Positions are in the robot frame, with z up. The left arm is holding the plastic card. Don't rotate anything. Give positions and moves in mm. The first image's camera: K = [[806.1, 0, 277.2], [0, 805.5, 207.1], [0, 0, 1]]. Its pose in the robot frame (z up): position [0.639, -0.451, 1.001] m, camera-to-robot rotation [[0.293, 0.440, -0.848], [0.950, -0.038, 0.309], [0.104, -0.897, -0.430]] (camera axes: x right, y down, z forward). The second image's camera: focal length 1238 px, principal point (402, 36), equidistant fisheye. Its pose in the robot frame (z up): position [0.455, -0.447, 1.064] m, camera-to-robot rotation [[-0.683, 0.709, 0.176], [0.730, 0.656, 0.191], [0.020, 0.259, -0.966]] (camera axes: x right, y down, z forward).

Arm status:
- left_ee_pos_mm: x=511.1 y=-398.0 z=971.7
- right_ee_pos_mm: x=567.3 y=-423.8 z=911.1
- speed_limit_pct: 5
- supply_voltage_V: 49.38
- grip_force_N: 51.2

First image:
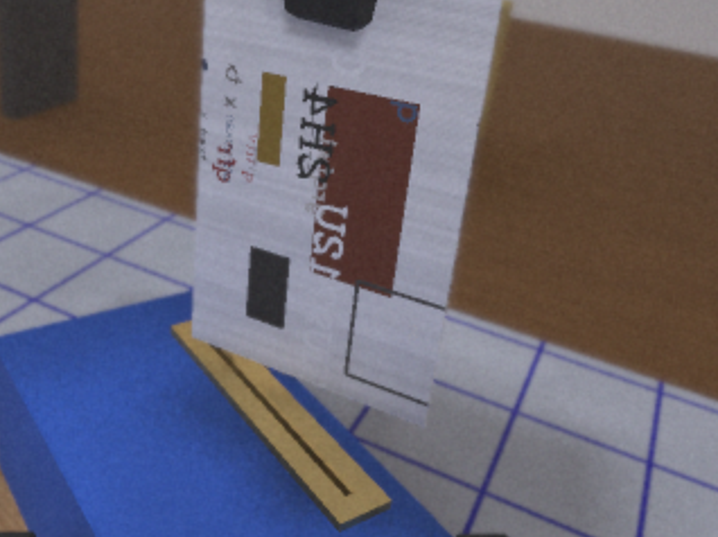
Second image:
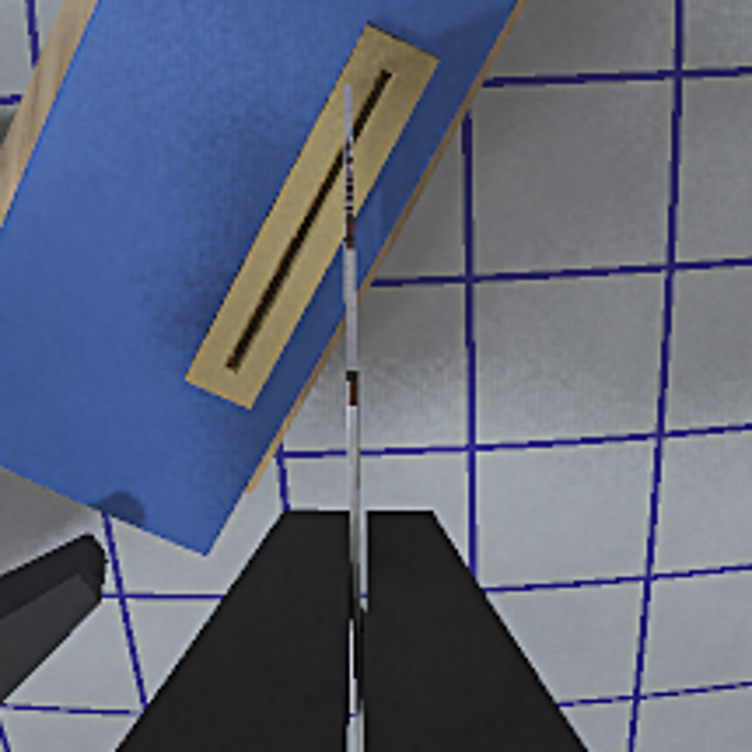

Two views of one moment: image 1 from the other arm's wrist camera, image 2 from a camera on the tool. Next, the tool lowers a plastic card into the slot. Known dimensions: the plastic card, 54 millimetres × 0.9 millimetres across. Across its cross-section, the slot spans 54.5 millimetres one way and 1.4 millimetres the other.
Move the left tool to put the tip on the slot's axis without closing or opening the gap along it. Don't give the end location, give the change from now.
x=2.2 y=-7.5 z=0.0
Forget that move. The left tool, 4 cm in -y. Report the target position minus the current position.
x=0.0 y=-40.0 z=0.0
